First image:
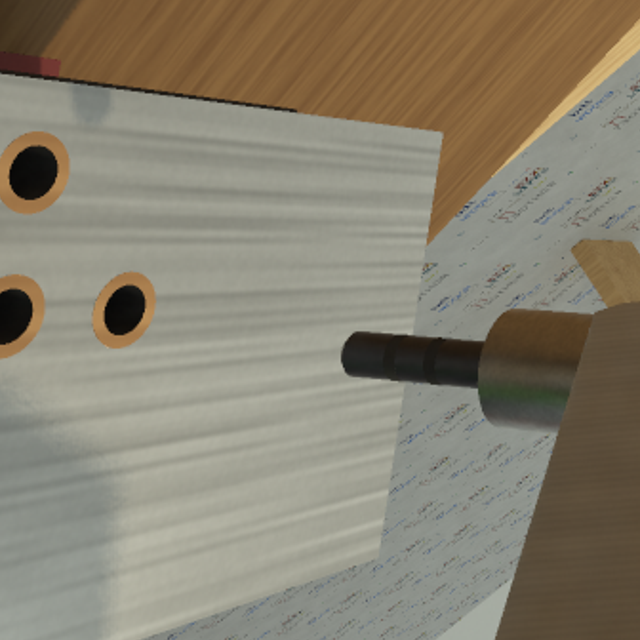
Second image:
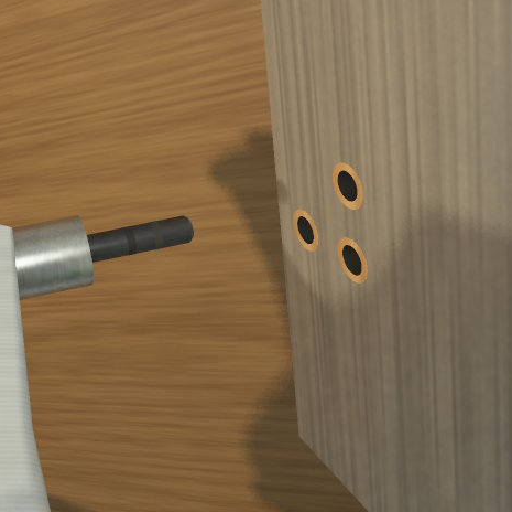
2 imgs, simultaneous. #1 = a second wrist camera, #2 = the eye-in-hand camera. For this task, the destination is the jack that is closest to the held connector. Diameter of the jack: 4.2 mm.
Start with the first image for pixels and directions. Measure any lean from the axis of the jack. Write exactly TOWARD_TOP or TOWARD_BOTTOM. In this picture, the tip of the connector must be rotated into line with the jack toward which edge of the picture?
TOWARD_TOP
